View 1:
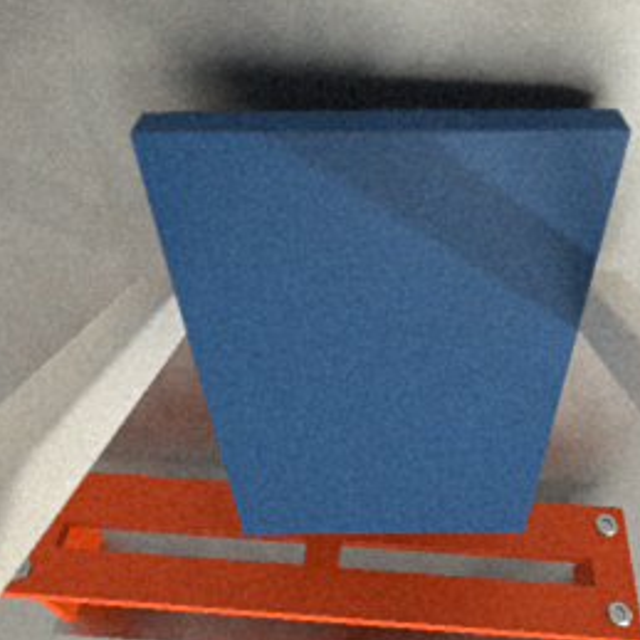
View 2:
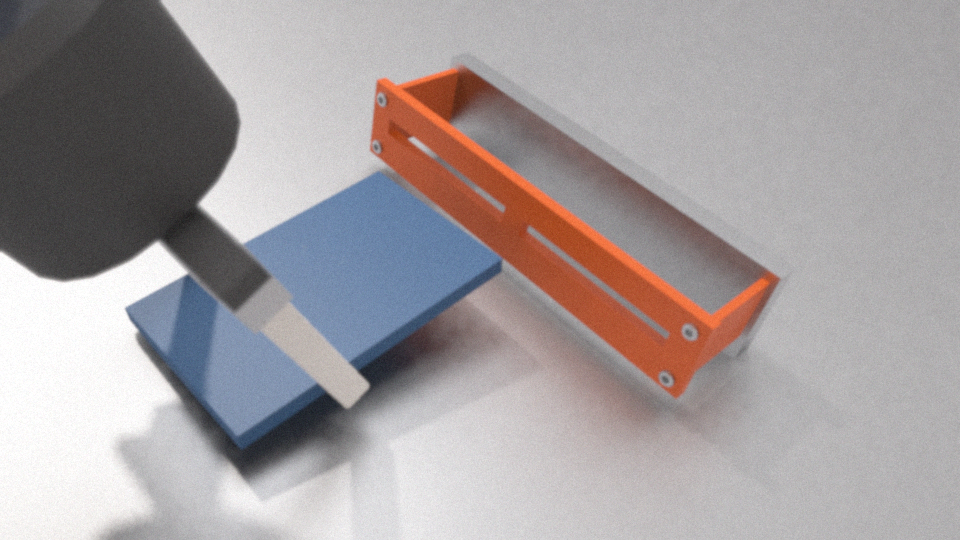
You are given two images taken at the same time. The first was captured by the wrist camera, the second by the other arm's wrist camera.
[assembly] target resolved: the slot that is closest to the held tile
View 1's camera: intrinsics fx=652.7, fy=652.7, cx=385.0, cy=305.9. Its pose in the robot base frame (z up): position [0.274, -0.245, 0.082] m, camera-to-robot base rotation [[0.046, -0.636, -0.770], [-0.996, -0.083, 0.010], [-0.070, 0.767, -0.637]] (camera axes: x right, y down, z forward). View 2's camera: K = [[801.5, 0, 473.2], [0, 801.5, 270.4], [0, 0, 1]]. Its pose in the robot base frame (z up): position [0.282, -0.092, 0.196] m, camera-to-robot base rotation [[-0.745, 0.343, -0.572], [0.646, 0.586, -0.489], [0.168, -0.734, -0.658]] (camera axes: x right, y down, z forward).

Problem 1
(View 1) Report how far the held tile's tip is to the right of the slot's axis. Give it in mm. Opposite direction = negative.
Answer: -20.8
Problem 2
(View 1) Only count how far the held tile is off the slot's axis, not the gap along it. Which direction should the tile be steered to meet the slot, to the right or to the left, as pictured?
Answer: It should be steered to the right.
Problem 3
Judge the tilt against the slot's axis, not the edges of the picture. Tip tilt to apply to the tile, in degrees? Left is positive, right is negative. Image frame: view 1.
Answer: +2°
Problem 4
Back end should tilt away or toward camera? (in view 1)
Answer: toward
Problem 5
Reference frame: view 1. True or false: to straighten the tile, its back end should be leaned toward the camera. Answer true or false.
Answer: true
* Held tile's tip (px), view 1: (383, 521)
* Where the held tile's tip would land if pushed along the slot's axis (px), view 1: (383, 553)
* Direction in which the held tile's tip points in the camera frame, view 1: [0.00, 0.75, 0.67]
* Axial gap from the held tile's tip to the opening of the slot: 21.2 mm
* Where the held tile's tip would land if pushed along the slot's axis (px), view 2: (480, 199)
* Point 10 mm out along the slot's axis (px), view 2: (423, 176)
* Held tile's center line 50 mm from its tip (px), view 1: (382, 376)
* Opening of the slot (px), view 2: (443, 168)
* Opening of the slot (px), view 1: (465, 562)
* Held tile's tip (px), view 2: (437, 218)
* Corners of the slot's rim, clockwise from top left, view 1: (340, 540), (591, 557), (595, 586), (337, 567)
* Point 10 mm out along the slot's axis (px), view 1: (469, 548)
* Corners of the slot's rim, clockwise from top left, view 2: (389, 118), (505, 207), (501, 222), (388, 133)
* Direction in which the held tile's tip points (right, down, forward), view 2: [0.72, -0.48, 0.50]
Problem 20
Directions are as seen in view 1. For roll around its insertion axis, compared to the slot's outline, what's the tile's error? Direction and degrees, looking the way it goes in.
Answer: Counterclockwise 5°
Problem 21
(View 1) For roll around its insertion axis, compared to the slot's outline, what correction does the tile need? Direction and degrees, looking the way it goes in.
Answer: Clockwise 5°
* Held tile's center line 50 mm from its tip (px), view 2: (320, 289)
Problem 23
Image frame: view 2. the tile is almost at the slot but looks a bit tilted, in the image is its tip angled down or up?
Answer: its tip is angled up.
